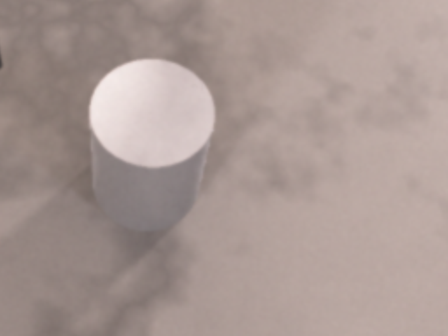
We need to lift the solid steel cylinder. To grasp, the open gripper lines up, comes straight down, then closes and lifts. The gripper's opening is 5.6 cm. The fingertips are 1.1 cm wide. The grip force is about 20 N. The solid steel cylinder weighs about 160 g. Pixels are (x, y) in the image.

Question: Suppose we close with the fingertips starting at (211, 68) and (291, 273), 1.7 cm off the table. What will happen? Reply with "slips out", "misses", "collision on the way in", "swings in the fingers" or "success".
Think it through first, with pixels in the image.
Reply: Way in: clear.
Between the pads: nothing. They close 0.3 cm to the side of it.
Answer: misses
